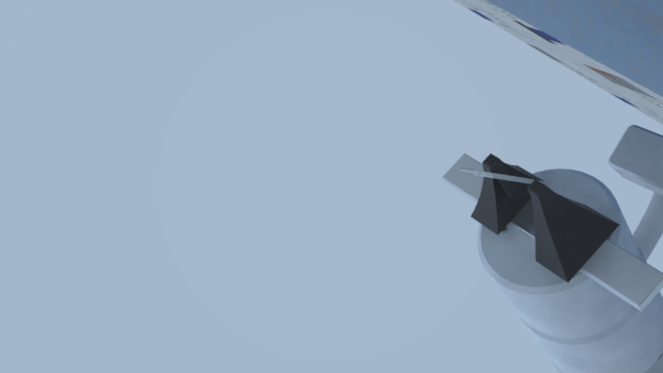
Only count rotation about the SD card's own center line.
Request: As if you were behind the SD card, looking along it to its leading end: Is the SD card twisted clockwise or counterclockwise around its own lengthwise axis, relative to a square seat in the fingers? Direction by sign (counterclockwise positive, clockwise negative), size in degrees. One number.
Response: -18
